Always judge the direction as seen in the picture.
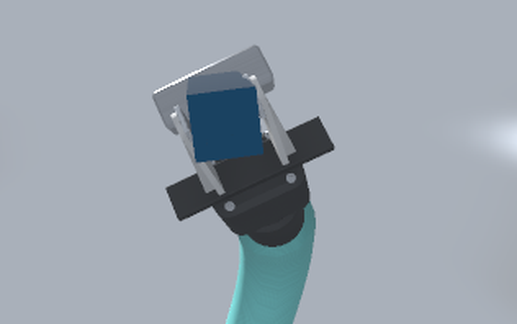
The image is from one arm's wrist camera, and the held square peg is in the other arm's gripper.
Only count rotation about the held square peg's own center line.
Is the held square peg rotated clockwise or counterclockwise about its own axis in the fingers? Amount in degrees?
18 degrees clockwise
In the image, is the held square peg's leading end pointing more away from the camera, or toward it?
toward
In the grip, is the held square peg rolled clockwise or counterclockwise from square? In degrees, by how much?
18 degrees clockwise
